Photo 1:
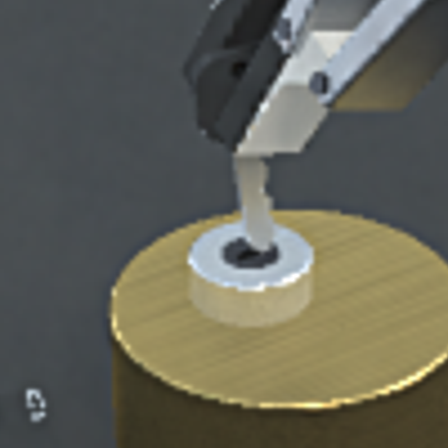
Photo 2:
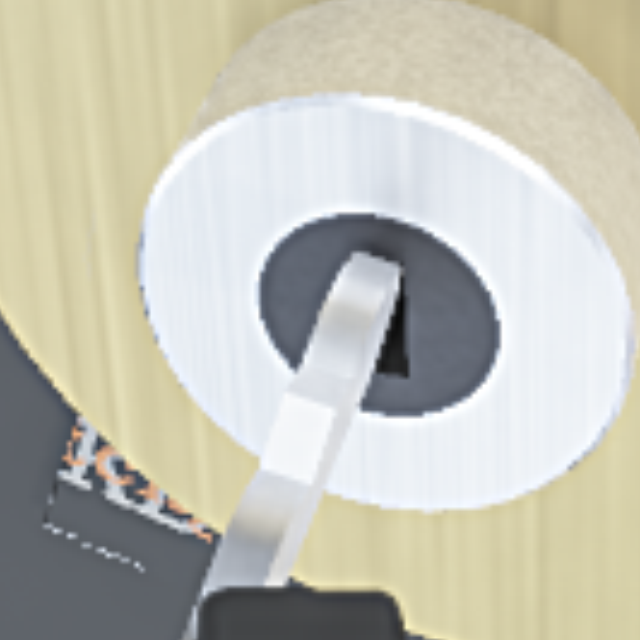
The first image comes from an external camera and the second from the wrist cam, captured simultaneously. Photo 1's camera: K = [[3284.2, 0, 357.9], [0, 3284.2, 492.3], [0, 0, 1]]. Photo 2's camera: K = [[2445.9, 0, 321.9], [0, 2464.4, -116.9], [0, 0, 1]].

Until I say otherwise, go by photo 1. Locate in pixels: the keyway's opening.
(250, 253)

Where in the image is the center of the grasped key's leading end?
(262, 248)

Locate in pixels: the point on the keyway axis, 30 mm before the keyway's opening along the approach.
(250, 129)

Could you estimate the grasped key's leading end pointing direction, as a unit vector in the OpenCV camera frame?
[0.10, 0.78, 0.61]

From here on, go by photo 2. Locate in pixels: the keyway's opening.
(377, 316)

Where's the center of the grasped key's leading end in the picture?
(376, 272)

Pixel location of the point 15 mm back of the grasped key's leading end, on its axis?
(278, 502)

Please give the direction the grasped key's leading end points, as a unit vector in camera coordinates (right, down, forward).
[0.31, -0.56, 0.77]

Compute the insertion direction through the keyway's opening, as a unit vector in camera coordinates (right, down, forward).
[0.27, -0.47, 0.84]

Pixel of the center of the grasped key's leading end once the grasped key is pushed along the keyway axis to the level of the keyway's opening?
(378, 269)

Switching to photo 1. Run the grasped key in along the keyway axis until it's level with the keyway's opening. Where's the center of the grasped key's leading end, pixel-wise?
(262, 249)

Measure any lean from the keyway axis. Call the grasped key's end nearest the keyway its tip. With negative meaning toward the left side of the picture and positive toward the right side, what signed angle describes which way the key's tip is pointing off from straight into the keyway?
+7°

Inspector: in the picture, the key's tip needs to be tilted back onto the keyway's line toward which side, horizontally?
Left

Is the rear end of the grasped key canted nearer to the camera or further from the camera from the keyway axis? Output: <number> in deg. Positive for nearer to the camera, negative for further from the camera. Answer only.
1

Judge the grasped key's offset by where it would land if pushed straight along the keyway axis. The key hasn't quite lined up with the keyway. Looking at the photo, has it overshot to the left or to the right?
It has overshot to the right.

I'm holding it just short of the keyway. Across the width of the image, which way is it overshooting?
To the right.

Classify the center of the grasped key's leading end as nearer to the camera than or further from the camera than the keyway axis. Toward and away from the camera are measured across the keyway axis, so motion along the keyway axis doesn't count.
further

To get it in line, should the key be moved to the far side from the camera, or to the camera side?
To the camera side, 2 mm.

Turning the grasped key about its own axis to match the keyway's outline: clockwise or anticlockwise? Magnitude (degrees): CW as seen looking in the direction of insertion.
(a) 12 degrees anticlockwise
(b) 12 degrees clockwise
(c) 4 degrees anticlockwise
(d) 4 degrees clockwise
a

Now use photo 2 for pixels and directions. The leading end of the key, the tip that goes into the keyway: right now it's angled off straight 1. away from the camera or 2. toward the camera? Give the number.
2

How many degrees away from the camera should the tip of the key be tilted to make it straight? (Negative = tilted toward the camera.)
7°
